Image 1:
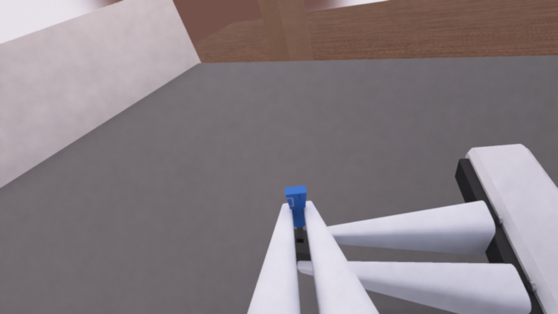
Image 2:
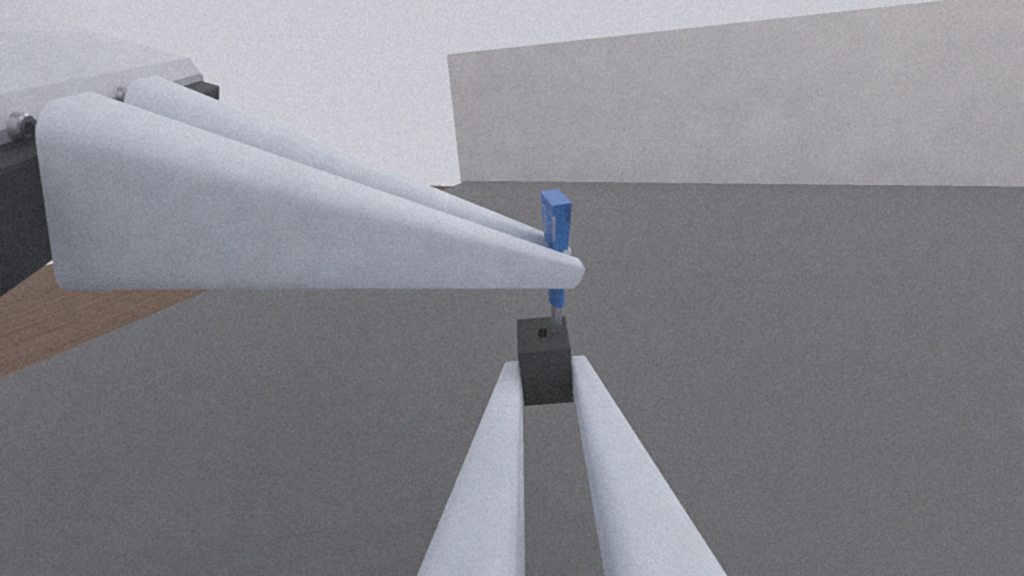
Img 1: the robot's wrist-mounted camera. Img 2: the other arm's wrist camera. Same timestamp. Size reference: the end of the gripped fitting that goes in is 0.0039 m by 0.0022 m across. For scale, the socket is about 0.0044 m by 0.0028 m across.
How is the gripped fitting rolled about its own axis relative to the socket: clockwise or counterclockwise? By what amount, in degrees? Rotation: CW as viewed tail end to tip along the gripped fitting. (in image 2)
Hard to tell from this view: somewhere between 6° counterclockwise and 38° counterclockwise. I'd look again from closer, or from another side.

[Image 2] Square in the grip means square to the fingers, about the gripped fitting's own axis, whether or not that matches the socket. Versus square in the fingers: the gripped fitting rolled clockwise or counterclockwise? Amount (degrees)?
Unclear from this view: probably between 12° clockwise and 20° counterclockwise. A closer look or another angle would help.

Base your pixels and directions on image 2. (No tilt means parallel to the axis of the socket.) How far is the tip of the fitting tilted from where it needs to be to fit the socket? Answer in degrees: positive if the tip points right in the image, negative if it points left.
-3°

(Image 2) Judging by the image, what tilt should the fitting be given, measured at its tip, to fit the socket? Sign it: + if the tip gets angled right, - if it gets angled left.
3°

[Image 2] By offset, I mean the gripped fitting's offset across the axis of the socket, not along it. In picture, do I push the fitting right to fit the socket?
No

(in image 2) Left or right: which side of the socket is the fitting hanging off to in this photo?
right

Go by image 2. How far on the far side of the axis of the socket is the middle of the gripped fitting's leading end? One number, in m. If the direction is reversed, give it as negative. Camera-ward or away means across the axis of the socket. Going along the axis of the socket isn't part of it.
0.000
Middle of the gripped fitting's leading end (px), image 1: [300, 233]
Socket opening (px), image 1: [300, 240]
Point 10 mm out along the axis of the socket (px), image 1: [298, 232]
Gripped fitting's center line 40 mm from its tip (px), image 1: [296, 194]
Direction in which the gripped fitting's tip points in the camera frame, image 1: [0.12, 0.74, 0.66]
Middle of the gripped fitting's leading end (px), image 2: [556, 330]
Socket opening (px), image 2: [542, 332]
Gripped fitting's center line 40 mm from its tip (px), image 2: [555, 211]
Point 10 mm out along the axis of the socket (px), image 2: [539, 306]
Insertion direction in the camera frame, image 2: [0.11, 0.85, 0.52]
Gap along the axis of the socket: 0.000 m
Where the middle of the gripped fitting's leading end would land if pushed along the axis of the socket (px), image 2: [556, 331]
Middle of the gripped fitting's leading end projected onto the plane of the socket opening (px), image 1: [300, 234]

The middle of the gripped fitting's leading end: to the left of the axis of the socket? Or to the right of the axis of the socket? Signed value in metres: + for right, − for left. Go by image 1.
+0.001

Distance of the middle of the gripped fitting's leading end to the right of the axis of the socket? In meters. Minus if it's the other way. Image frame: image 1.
+0.001
